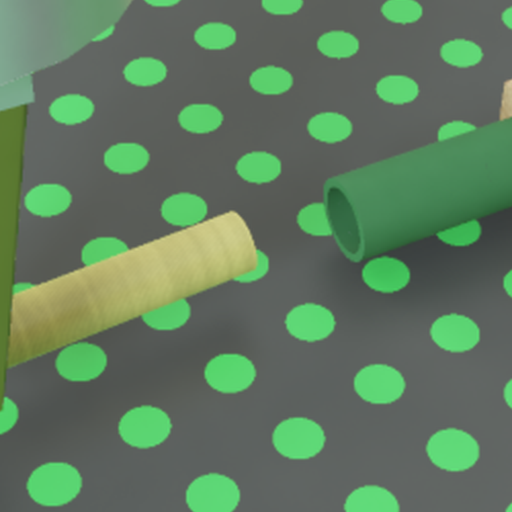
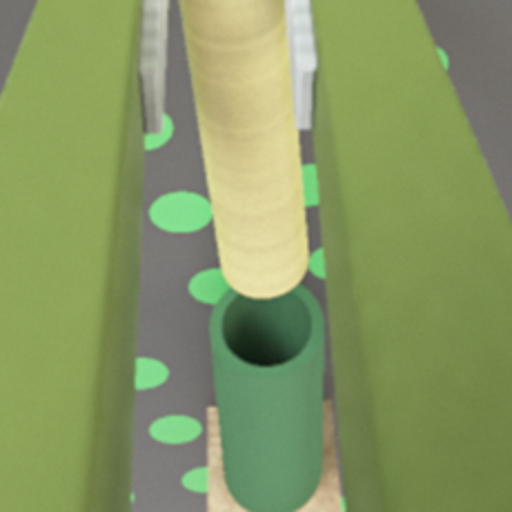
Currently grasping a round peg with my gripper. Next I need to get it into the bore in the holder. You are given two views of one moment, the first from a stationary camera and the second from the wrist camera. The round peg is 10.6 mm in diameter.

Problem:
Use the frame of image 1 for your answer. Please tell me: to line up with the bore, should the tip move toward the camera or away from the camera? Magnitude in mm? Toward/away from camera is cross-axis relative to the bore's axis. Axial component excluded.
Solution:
Away, 2.6 mm
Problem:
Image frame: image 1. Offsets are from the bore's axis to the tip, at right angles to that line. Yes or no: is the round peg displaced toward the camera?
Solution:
Yes
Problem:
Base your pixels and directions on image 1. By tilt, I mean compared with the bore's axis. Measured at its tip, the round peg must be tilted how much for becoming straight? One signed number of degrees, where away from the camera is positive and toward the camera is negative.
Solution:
-1.8°
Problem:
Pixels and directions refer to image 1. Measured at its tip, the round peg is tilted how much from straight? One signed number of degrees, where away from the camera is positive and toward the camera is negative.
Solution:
+1.8°
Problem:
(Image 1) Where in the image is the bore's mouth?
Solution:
(343, 220)
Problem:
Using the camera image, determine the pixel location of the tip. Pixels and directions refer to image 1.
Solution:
(242, 241)
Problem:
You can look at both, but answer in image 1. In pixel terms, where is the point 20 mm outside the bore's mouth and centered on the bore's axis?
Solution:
(239, 256)
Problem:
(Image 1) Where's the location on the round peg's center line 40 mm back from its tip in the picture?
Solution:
(21, 327)
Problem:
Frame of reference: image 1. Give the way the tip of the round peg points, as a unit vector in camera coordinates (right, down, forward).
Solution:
[0.86, -0.34, 0.37]
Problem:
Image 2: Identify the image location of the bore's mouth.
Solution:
(266, 324)
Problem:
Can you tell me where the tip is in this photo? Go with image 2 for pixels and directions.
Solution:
(264, 258)
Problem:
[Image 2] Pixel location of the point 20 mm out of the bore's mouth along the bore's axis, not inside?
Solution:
(262, 231)
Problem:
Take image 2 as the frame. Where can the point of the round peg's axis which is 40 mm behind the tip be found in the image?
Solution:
(235, 18)
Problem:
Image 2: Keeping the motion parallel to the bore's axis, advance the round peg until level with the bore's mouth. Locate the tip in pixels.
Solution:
(268, 348)
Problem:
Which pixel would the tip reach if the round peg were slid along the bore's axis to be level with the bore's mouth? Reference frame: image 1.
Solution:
(344, 205)
